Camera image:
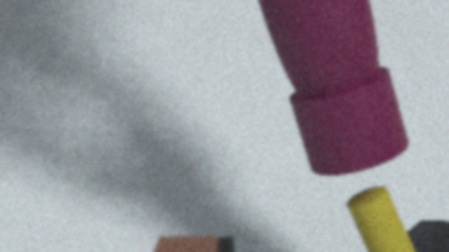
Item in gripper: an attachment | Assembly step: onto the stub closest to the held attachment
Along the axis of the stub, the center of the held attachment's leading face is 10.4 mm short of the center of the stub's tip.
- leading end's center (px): (359, 156)
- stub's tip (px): (366, 196)
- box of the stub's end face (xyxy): [346, 185, 387, 207]
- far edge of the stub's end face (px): (363, 189)
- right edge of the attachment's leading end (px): (409, 142)
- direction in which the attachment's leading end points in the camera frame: [0.30, 0.93, 0.20]
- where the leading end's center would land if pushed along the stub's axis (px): (378, 200)
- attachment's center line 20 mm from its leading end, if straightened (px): (322, 71)
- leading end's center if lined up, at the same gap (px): (347, 153)
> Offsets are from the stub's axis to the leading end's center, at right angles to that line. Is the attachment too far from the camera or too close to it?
Too close to the camera, by 5.6 mm.
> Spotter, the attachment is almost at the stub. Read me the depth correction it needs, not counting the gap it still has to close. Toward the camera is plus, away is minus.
-5.6 mm
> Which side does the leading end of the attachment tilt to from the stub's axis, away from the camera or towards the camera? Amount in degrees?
0.2° away
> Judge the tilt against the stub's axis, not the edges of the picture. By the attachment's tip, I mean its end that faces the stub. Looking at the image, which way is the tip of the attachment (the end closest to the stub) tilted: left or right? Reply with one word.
left
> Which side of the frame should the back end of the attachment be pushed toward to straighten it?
Left
